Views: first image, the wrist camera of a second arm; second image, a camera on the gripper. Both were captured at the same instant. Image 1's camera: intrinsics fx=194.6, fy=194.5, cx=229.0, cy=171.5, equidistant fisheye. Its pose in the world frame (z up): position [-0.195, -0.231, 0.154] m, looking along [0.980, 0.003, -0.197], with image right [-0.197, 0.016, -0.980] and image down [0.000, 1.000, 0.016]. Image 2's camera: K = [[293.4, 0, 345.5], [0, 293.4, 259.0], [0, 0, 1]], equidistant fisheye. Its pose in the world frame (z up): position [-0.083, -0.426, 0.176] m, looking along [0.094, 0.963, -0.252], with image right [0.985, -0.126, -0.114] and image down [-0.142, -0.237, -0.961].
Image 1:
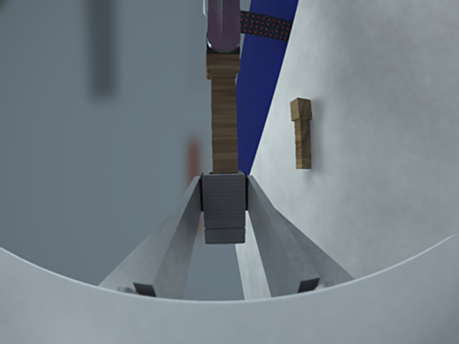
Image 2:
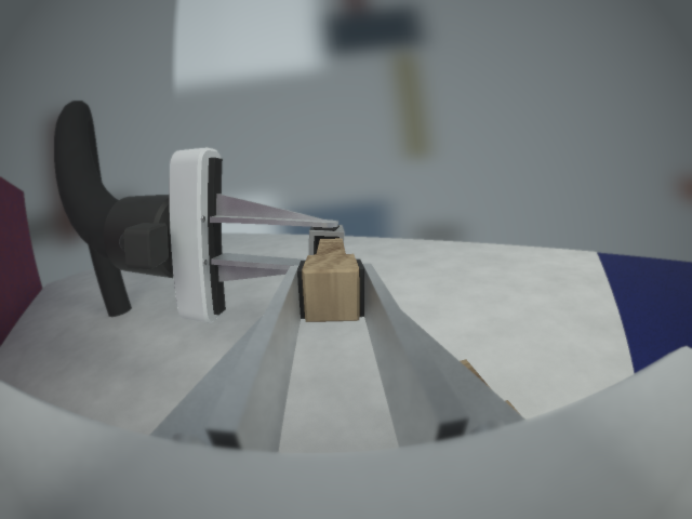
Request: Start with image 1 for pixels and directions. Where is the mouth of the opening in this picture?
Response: (223, 172)

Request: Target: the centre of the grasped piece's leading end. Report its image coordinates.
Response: (224, 171)

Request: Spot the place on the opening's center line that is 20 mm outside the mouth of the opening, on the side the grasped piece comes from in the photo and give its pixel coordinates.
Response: (222, 140)

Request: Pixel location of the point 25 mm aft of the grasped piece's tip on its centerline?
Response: (223, 132)

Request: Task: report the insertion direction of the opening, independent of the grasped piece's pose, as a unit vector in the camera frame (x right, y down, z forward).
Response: [0.02, 1.00, 0.07]

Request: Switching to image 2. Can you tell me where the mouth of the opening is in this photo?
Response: (326, 248)

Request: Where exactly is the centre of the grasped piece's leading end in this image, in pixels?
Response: (331, 249)

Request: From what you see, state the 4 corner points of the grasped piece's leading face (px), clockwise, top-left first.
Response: (320, 239), (342, 238), (342, 260), (321, 260)

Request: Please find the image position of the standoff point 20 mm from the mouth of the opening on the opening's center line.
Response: (325, 254)

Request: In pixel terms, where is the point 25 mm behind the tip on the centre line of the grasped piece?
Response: (331, 257)

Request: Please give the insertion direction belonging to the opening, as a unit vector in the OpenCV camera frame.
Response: [-0.06, -0.23, 0.97]

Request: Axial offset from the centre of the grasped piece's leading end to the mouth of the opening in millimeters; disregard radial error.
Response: 0.3 mm

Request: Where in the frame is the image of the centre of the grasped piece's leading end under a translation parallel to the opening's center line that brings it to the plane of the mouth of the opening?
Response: (331, 249)

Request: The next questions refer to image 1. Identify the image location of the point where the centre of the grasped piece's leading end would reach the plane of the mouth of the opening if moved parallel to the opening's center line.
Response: (224, 172)

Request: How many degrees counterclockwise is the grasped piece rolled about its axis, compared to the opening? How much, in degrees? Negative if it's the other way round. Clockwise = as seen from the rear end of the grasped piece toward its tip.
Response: 4

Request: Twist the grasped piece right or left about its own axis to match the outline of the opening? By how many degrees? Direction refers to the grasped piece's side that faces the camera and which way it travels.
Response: left, 4 deg

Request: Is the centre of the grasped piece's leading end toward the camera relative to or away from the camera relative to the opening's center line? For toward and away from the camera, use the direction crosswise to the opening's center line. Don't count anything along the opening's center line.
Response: away

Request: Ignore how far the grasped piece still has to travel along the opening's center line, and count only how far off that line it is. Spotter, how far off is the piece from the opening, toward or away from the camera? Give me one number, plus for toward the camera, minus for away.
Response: -3.8 mm

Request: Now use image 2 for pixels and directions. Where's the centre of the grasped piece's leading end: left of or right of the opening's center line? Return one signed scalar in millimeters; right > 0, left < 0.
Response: 3.7

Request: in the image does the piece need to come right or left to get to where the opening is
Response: left
